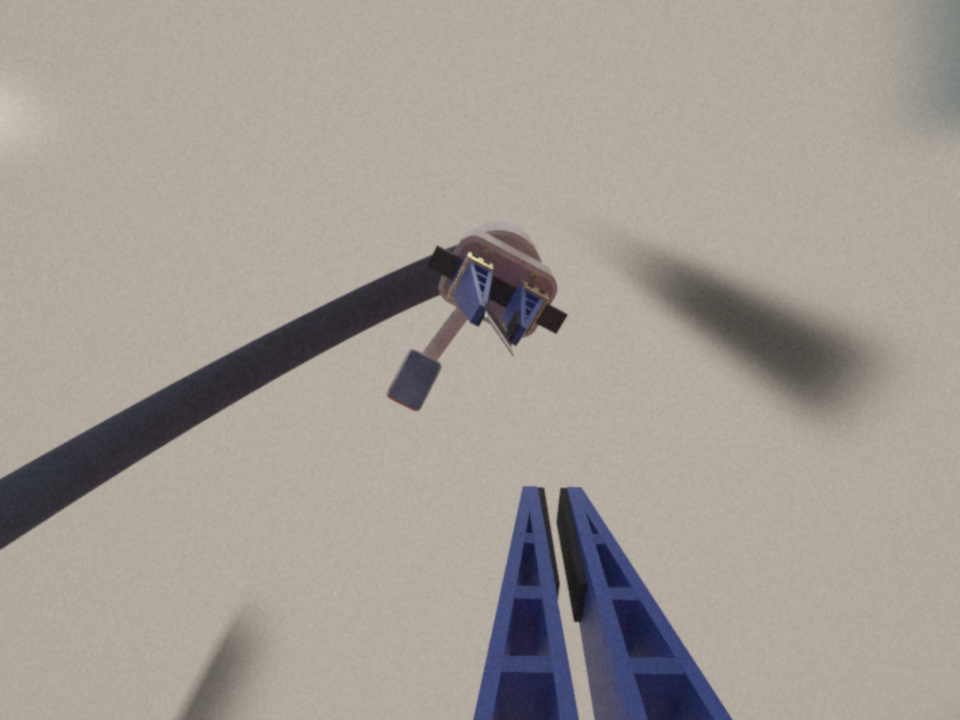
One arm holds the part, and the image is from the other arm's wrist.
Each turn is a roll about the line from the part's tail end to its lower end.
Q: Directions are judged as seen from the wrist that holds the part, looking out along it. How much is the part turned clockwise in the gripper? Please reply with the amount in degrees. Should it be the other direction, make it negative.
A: -29
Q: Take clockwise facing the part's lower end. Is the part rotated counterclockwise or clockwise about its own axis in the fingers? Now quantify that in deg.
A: 29 degrees clockwise
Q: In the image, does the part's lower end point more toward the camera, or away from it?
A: Toward
